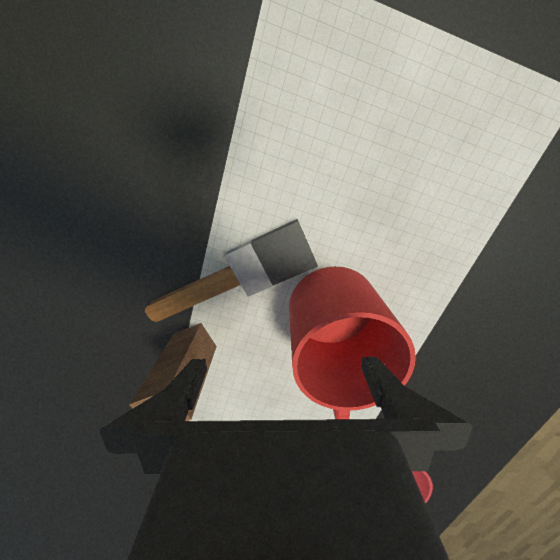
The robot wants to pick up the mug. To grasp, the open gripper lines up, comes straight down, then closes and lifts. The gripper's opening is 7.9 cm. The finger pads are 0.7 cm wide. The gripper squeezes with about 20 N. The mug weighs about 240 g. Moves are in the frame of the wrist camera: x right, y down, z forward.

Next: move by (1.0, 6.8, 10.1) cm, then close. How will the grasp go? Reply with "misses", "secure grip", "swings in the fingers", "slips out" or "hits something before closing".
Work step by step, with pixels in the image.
Open fingertips: (248, 406) and (338, 405)
Their height above the table: 6.4 cm
Way in: a finger hits the mug at (341, 418).
Answer: hits something before closing

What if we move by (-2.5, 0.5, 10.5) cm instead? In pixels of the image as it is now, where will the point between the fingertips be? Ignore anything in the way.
(254, 333)

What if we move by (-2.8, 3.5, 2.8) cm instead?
(236, 405)

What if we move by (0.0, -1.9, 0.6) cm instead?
(284, 323)

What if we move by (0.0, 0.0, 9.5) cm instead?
(282, 329)

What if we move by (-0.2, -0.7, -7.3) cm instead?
(278, 424)

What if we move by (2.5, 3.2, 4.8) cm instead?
(318, 388)

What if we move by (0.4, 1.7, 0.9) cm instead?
(291, 389)

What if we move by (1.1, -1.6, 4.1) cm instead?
(299, 320)
